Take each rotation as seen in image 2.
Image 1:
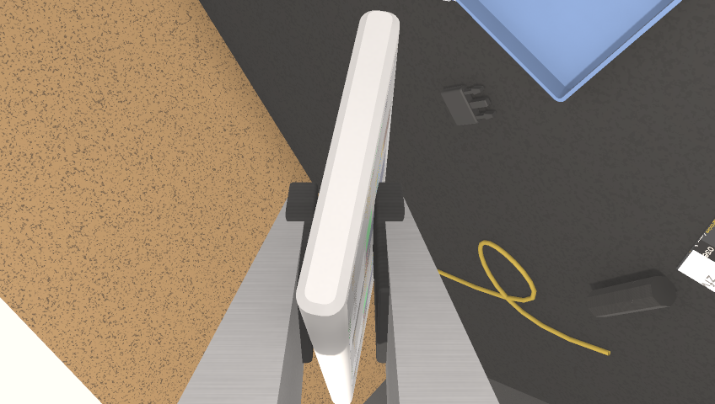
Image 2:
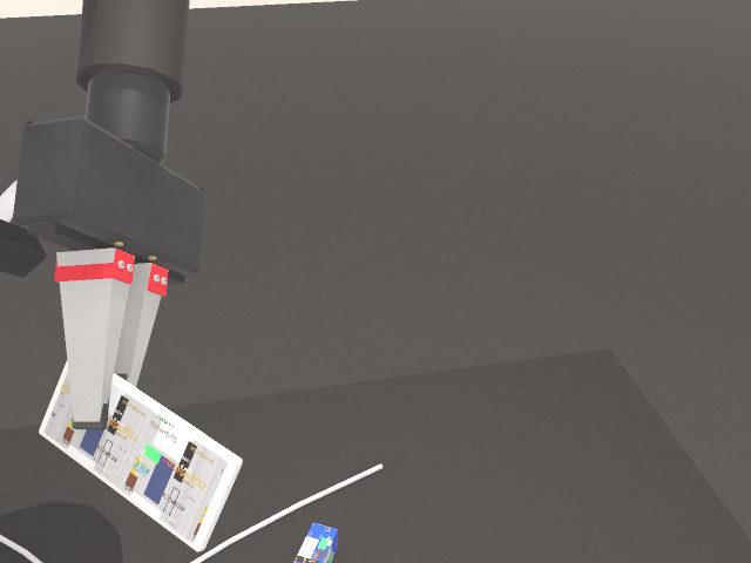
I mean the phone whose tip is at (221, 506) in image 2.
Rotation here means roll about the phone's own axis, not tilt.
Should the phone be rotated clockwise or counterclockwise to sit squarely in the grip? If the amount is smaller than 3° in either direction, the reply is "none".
Clockwise

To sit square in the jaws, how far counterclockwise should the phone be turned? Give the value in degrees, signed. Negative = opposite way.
-10
